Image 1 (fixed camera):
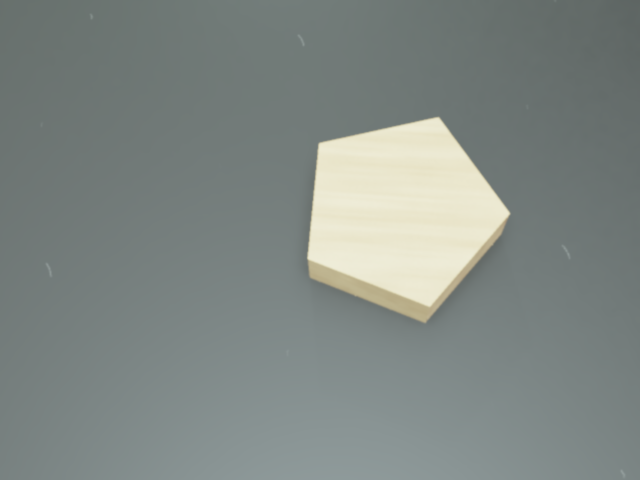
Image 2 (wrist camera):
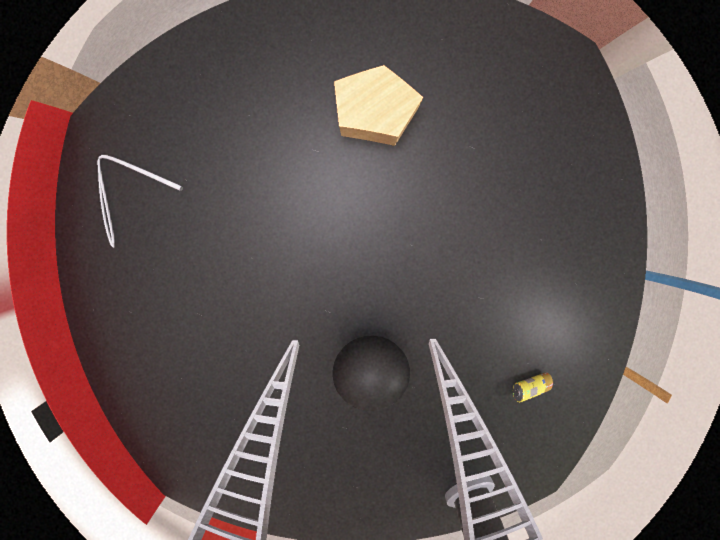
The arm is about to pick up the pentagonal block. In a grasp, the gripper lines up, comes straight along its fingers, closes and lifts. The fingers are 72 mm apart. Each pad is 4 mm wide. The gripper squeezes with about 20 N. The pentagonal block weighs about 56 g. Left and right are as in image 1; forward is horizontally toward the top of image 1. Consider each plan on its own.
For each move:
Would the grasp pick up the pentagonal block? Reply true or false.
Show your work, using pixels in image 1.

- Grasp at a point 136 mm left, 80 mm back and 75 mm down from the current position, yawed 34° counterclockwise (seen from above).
Open fingertips: (322, 117) and (495, 150)
Their height above the table: 19 mm
Way in: clear.
The fingers overlap it by 4 mm from their tips.
They meet a corner or a slope.
That's too steep for friction to hold.
Answer: false

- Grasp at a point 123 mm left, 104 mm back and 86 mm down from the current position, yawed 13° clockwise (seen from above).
Open fingertips: (395, 131) and (490, 269)
Their height above the table: 9 mm
Way in: clear.
The fingers overlap it by 16 mm from their tips.
Width at the pads: 60 mm
Once gripped, the pads press on it about 20° from head-on.
Weight: about 56 g
Center of mass: (399, 216)
The pads can hold that.
Answer: true
